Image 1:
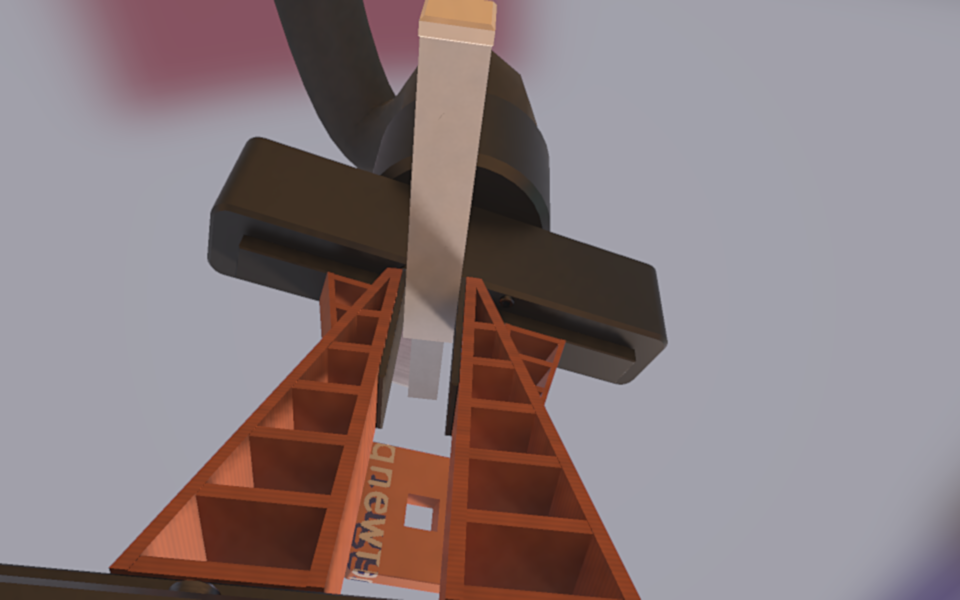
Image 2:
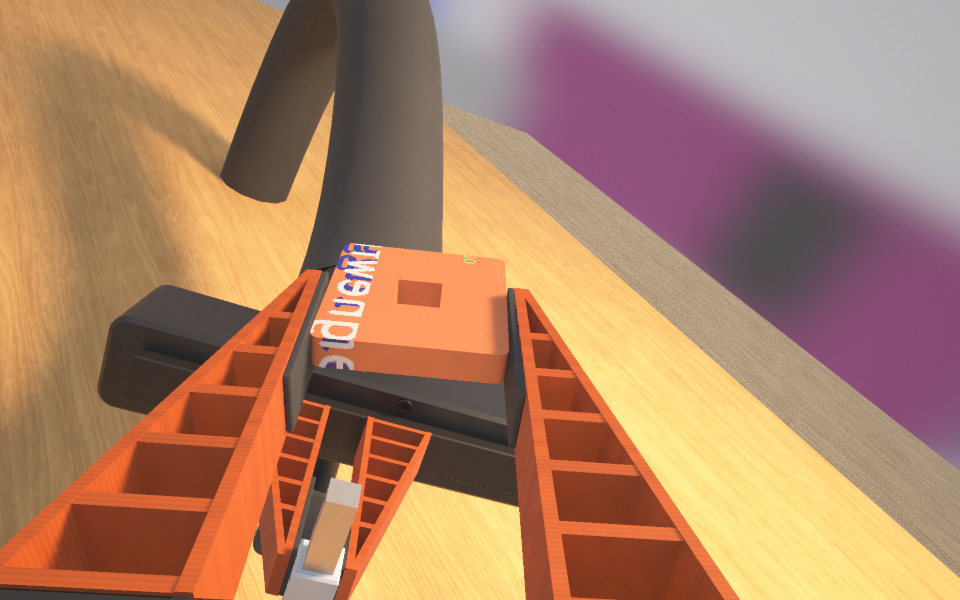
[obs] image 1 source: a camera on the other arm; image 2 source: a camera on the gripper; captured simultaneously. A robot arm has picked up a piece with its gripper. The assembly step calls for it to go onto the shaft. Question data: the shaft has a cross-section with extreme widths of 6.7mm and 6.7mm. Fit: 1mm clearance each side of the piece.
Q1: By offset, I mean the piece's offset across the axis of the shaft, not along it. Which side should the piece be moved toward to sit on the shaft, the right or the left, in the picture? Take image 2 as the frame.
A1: left
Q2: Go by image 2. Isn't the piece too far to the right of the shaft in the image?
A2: Yes
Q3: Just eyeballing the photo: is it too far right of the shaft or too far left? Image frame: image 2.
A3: It's too far right.
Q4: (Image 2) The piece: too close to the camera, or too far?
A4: Too far
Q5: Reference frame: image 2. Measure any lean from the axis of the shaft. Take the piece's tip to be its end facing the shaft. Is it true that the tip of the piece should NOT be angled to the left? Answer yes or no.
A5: no
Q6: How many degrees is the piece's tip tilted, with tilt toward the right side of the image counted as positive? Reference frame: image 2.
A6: 13.1°
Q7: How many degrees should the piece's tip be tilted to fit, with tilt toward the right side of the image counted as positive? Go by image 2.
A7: -13.1°
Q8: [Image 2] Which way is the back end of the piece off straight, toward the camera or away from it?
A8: Toward the camera, by 7.2°.
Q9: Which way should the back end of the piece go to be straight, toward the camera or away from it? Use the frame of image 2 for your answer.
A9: Away from the camera, by 7.2°.
